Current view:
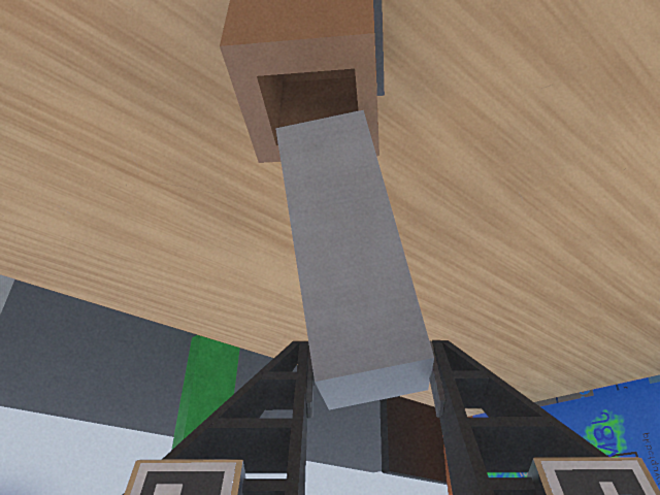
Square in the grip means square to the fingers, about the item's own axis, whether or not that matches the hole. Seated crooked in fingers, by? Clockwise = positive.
-6°
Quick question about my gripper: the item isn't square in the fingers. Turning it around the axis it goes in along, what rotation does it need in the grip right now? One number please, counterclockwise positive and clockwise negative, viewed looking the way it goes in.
-6°
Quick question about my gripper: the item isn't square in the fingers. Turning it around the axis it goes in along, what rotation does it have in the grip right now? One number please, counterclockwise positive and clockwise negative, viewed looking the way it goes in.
6°
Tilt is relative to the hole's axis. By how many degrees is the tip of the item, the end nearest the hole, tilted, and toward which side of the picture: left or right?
11° to the left
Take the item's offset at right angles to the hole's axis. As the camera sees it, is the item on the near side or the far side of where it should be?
the far side
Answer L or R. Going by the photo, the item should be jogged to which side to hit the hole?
L
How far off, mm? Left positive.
-4.5 mm
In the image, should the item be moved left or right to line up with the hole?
Left
